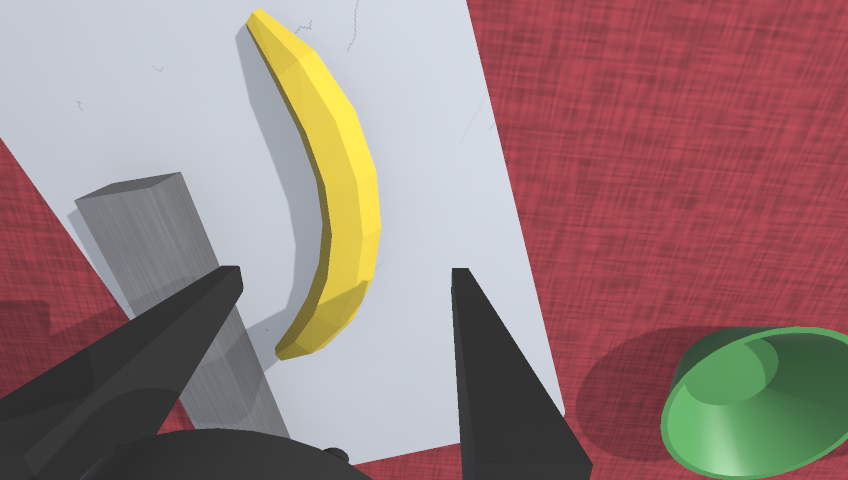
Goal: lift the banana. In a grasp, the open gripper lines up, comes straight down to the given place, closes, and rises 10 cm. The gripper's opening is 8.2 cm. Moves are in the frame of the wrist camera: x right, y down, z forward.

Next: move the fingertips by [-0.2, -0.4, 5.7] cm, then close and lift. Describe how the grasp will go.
It's held firmly, and lifts cleanly.
